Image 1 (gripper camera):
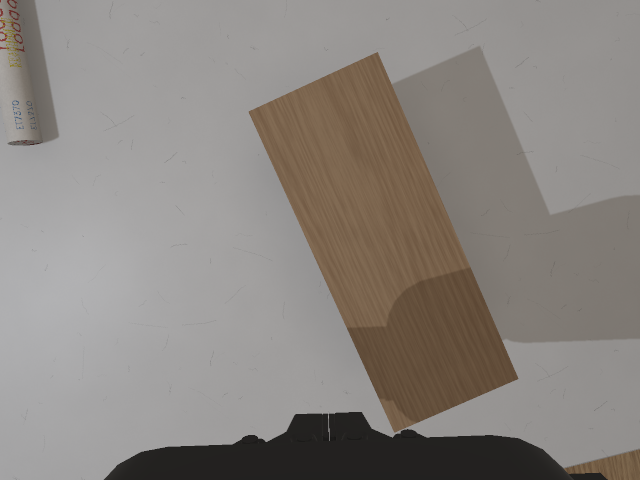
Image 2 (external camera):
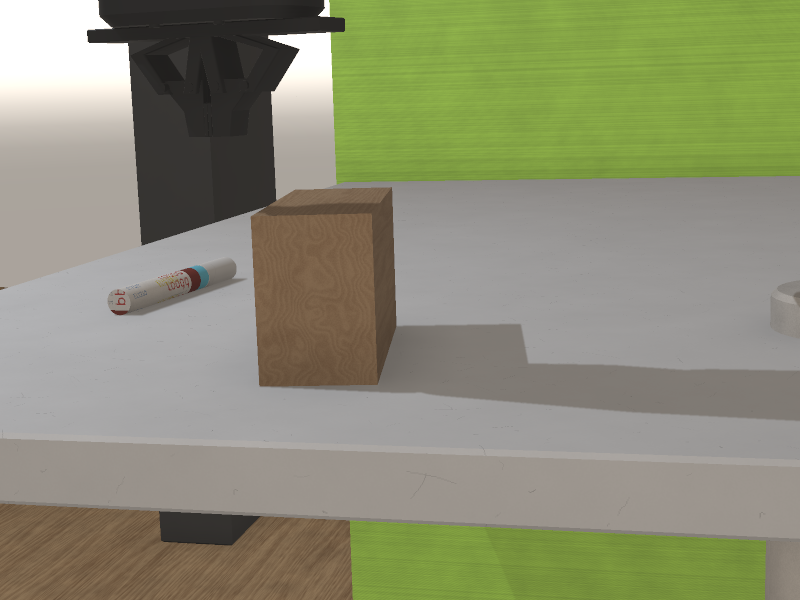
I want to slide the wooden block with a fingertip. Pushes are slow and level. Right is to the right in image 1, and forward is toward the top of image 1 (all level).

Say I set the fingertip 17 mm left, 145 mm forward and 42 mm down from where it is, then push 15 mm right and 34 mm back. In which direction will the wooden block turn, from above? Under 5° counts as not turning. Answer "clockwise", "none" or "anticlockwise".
none
